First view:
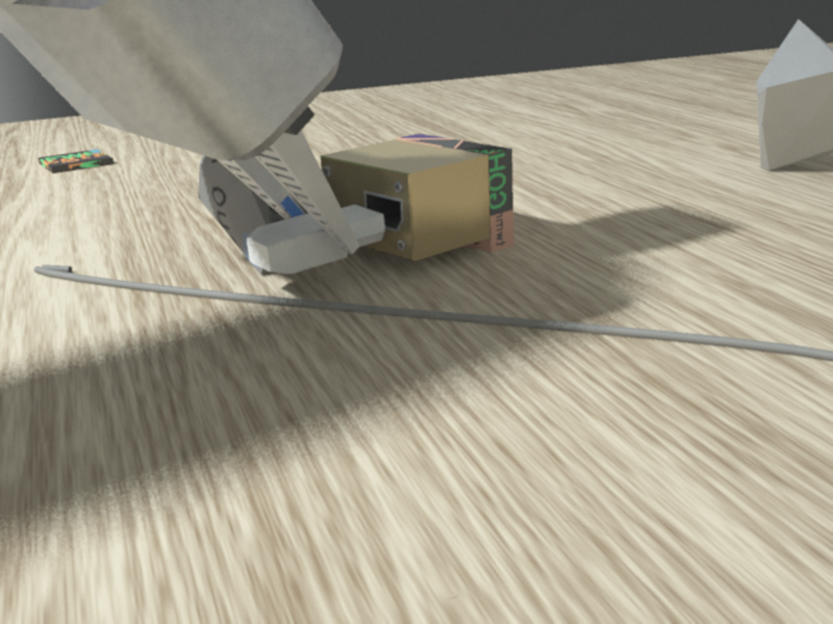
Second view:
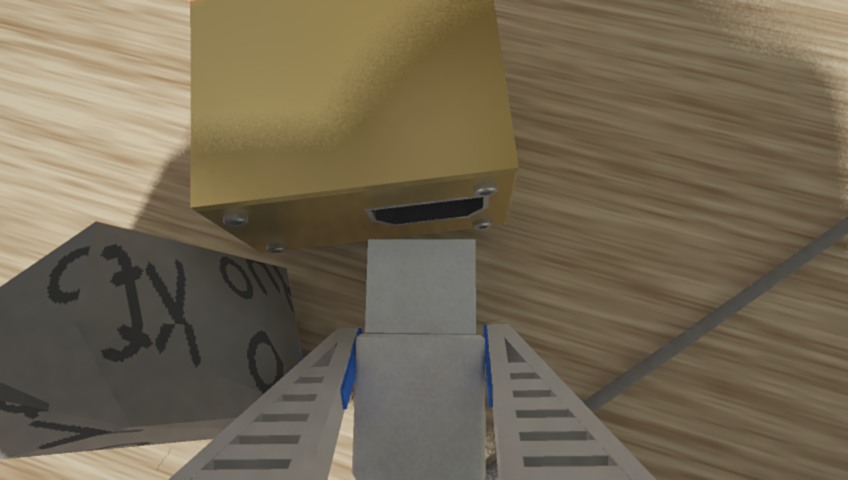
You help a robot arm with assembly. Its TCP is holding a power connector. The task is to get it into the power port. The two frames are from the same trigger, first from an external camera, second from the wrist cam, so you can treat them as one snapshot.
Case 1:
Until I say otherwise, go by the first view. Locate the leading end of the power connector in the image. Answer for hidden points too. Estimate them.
[370, 222]

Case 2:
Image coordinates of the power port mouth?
[383, 211]

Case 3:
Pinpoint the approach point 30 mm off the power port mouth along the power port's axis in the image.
[319, 228]

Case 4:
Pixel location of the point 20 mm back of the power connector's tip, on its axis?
[324, 235]

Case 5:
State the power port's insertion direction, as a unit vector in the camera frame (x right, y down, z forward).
[0.75, -0.26, 0.61]

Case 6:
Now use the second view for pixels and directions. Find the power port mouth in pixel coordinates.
[429, 212]

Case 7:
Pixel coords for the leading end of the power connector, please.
[423, 243]

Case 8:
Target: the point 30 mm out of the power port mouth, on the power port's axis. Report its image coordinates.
[446, 372]

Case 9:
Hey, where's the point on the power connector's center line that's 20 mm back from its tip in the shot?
[422, 348]

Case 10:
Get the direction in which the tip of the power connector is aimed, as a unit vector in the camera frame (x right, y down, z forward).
[0.01, -0.98, 0.19]

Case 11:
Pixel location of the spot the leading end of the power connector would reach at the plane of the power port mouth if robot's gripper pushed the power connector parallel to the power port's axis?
[421, 218]

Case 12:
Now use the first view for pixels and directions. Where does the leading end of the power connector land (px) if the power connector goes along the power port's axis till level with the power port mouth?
[381, 219]

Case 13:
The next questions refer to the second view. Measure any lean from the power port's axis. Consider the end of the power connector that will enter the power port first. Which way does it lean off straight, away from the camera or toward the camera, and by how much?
Toward the camera, 3°

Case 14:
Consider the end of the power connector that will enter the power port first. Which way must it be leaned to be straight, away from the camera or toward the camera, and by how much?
Away from the camera, 3°

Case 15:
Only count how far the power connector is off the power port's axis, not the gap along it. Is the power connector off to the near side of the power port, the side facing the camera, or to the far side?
far

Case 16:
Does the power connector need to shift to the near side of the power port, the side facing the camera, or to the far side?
near
